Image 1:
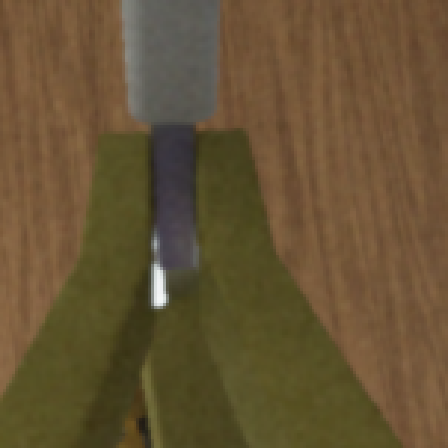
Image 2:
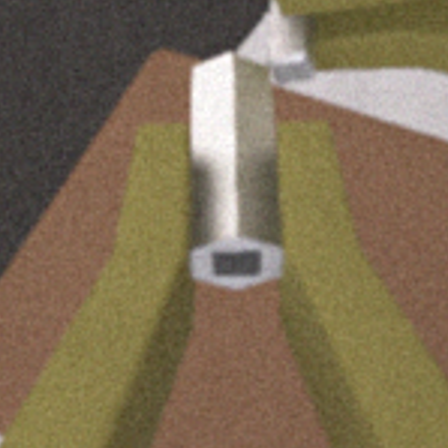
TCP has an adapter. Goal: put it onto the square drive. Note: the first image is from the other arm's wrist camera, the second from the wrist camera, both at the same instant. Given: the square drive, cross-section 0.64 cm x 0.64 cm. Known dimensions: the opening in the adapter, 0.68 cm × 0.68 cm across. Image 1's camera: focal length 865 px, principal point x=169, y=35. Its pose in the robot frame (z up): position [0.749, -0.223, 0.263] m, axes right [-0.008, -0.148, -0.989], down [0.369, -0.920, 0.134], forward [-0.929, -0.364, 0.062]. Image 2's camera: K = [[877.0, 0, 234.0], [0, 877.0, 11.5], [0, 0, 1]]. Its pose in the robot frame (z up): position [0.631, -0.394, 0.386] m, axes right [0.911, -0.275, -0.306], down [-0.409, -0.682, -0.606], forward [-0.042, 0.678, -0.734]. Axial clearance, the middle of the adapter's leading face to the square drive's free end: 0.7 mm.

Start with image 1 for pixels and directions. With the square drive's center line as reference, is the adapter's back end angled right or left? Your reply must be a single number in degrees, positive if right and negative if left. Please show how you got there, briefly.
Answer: Leading end at x=167, y=212
20 mm back along its center line: x=173, y=286
If it were straight, that would be at x=169, y=279
The difference has a component of 3.8 px right
At about 5.31 px/mm, that's 3.8 / 5.31 = 0.7 mm
Its back end leans asin(0.7 / 20) = 2° that way, so its leading end points left
Answer: 2
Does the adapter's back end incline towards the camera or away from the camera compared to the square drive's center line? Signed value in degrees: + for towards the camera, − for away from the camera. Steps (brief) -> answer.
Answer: Leading end at x=167, y=212
20 mm back along its center line: x=173, y=286
If it were straight, that would be at x=169, y=279
The difference has a component of 7.7 px towards the camera
At about 4.59 px/mm, that's 7.7 / 4.59 = 1.7 mm
Its back end leans asin(1.7 / 20) = 5° that way, so its leading end points away from the camera
Answer: 5
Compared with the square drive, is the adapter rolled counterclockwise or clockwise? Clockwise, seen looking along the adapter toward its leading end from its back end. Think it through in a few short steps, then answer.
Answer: Across its leading end, its midline runs from x=131, y=223 to x=202, y=202
Matched to the square drive, that would run from x=129, y=214 to x=204, y=210
So it's rolled about 18° clockwise
Answer: Clockwise
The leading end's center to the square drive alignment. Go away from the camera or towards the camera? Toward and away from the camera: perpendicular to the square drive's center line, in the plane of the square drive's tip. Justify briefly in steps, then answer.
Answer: Image 1: leading end at x=167, y=212, square drive at x=175, y=255
Image 2: leading end at x=232, y=80, square drive at x=291, y=72
Let g be the gap along the axis, d the offset away from image 1's camera, and s the offset to the right in image 1
s ≈ -1.3 mm
In image 1 it looks -7.3 mm out along the axis: 0.58 g - 0.81 d - 0.01 s = -7.3
In image 2 it looks 1.6 mm out along the axis: 0.74 g + 0.2 d + 0.64 s = 1.6
Solving: g = 0.7 mm, d = 9.5 mm
Answer: Towards
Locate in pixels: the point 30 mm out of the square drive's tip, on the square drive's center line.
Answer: x=177, y=351
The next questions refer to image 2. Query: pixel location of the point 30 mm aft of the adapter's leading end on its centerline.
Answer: x=236, y=249
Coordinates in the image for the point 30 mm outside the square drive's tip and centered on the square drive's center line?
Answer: x=286, y=240
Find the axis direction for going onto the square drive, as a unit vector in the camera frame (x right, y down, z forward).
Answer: [0.07, -0.70, 0.71]
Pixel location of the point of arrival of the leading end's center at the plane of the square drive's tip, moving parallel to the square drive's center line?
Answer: x=232, y=77
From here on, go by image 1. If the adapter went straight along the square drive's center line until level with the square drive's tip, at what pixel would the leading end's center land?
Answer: x=167, y=210
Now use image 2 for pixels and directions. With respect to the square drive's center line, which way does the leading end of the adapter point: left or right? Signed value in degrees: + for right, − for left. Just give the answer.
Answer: -5
